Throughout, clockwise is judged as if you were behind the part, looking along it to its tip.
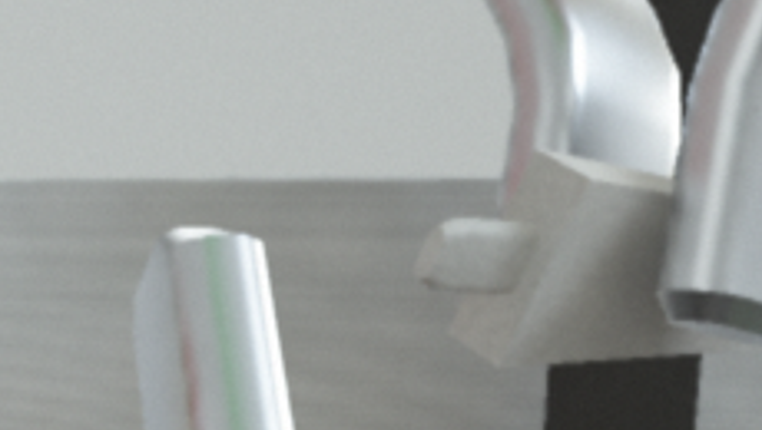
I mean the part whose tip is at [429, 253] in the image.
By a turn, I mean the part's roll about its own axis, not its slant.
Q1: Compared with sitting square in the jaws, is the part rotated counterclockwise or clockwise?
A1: Counterclockwise
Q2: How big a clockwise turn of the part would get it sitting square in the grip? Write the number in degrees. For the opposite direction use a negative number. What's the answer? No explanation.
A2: 27
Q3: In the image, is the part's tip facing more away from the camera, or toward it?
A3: Toward
